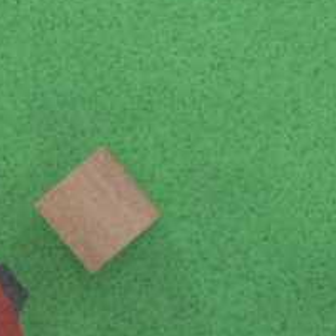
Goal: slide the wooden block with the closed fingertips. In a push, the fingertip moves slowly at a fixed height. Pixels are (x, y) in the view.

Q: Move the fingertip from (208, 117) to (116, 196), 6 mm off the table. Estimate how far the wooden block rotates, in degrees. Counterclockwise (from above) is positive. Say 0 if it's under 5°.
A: 0
